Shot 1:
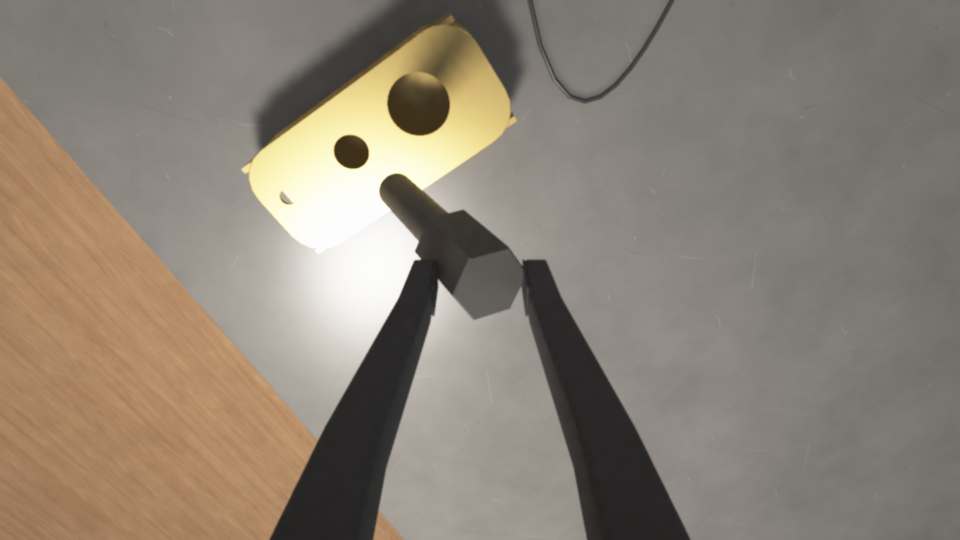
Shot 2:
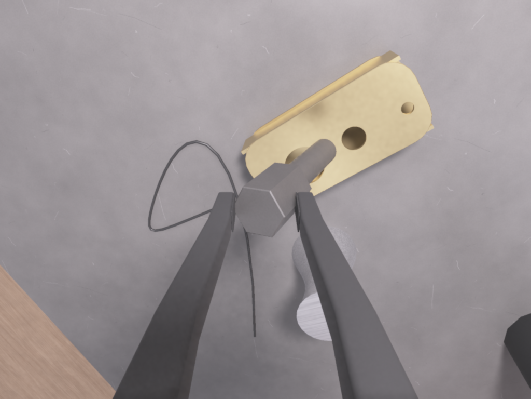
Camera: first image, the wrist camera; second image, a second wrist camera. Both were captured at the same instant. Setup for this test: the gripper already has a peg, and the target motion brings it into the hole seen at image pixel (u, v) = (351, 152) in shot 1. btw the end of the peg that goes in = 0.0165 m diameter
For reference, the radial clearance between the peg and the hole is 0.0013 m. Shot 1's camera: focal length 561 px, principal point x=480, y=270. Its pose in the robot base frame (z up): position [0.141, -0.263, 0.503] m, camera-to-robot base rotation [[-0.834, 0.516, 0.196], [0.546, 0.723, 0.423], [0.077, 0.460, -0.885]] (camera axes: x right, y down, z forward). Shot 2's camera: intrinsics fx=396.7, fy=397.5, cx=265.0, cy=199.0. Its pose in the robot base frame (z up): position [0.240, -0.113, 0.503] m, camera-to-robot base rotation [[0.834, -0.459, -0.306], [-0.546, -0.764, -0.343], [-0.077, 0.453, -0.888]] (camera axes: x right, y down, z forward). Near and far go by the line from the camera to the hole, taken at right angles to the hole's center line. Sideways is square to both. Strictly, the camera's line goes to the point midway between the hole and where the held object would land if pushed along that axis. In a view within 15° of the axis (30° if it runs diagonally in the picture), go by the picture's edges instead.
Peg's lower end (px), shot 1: x=395, y=189
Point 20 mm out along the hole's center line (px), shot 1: x=346, y=163
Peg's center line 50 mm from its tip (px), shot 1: x=436, y=230
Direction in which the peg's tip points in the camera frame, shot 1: [-0.44, -0.43, 0.79]
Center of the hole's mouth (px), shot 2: x=353, y=138
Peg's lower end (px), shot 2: x=324, y=150
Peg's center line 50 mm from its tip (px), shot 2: x=296, y=176
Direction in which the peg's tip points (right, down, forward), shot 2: [0.44, -0.39, 0.81]
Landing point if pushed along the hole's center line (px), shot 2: x=321, y=130
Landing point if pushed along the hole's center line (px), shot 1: x=400, y=161

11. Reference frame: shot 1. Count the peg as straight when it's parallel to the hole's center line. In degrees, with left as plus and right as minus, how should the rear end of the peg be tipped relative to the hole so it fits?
+20°

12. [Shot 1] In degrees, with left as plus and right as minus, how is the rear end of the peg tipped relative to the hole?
-20°
